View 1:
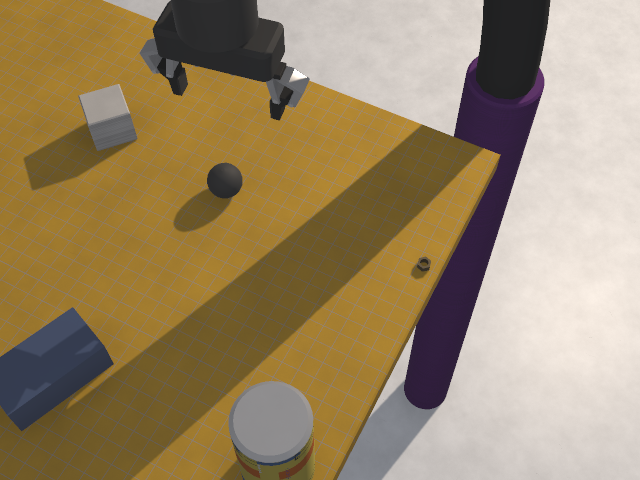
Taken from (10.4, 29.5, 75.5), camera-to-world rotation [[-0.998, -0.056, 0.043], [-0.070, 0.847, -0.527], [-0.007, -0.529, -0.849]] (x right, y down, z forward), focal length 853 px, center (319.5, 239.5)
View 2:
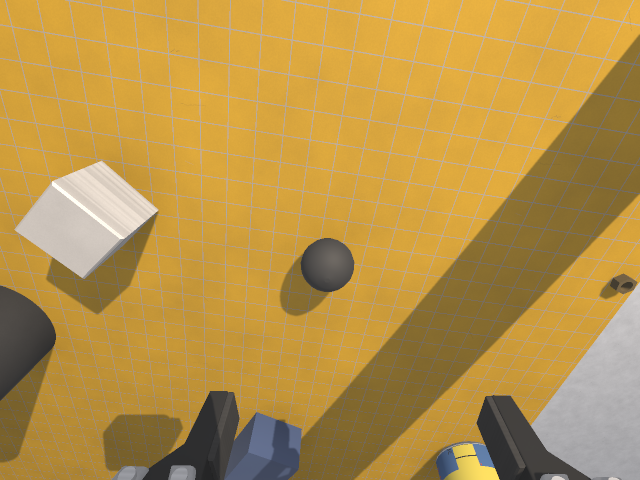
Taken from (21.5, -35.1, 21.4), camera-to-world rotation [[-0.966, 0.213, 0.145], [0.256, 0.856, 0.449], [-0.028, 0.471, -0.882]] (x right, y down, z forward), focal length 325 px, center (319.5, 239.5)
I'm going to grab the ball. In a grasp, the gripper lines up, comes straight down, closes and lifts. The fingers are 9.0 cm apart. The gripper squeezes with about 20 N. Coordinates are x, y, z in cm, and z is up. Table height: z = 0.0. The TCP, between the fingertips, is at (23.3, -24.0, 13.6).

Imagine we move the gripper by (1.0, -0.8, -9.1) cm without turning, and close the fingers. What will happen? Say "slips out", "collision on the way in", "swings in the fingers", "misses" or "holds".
misses

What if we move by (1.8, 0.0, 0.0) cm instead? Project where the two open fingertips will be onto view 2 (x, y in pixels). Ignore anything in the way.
(194, 411) and (431, 415)

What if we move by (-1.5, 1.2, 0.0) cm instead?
(283, 418) and (521, 422)
